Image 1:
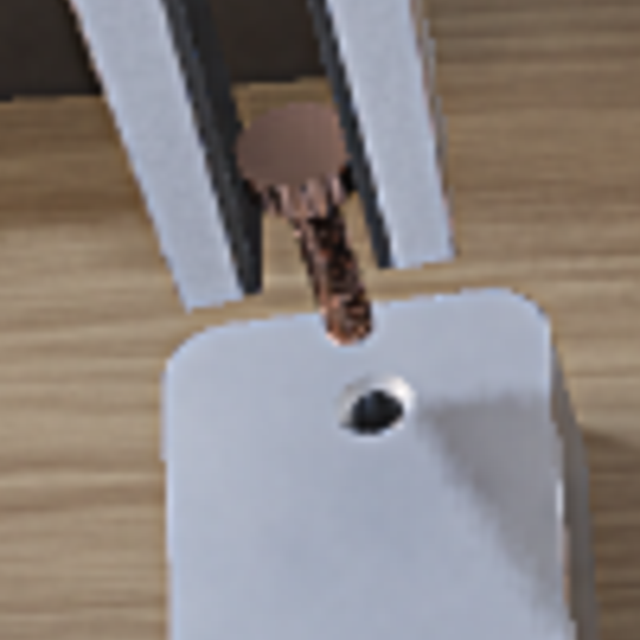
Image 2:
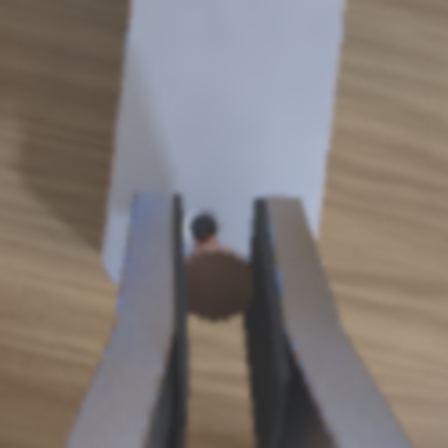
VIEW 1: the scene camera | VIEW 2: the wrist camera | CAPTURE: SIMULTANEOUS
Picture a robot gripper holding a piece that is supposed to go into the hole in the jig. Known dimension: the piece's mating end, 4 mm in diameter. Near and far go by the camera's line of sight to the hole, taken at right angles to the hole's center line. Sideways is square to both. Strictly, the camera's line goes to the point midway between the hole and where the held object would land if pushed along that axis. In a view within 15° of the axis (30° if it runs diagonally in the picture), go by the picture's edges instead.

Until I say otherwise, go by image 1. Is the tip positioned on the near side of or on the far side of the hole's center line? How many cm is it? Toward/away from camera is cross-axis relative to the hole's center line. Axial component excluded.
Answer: Far side, 0.2 cm

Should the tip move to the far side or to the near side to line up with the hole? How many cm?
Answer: Near side, 0.2 cm

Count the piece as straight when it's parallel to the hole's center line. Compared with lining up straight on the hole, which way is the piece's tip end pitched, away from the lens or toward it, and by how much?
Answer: Toward the lens, 5°

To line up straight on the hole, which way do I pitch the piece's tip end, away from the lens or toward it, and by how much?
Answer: Away from the lens, 5°

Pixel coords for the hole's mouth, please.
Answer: x=373, y=404

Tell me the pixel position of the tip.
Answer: x=351, y=328

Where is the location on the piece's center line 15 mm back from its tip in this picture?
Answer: x=308, y=190

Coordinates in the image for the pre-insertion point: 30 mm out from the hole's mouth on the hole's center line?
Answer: x=290, y=151

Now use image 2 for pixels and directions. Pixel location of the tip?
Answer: x=206, y=248

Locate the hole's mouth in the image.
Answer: x=203, y=229

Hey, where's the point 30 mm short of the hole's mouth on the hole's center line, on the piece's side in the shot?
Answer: x=219, y=265

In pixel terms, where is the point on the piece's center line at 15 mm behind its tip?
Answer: x=214, y=276

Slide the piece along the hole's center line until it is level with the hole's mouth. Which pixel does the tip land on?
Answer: x=203, y=240

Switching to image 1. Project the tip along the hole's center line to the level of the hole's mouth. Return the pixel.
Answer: x=371, y=389
